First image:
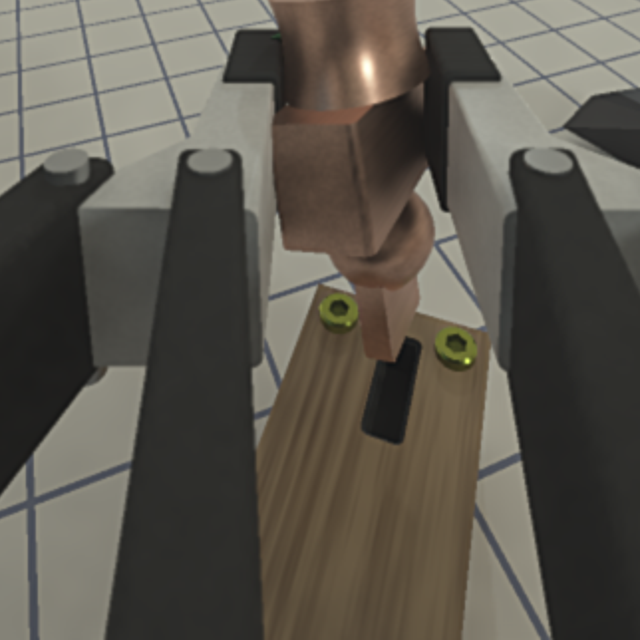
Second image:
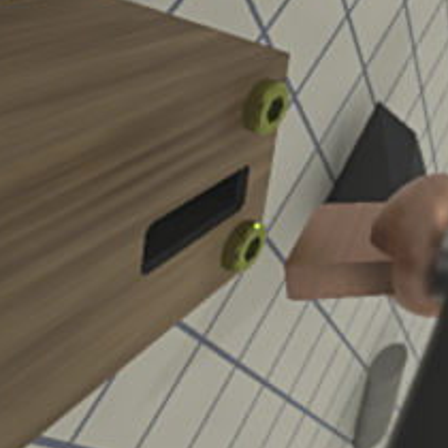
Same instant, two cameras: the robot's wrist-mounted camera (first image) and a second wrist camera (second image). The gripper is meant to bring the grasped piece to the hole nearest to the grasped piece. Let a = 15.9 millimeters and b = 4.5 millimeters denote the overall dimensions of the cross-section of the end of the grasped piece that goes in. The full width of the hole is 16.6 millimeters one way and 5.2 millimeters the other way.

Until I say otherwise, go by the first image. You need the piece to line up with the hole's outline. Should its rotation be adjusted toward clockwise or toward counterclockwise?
It should be adjusted toward counterclockwise.
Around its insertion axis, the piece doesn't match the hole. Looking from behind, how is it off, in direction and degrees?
Clockwise by 3°
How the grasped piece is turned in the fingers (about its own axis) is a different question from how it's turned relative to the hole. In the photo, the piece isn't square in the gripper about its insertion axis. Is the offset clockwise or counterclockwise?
Clockwise
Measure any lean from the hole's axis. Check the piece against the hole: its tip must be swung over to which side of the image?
Left
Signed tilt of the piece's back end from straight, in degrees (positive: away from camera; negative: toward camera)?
+19°
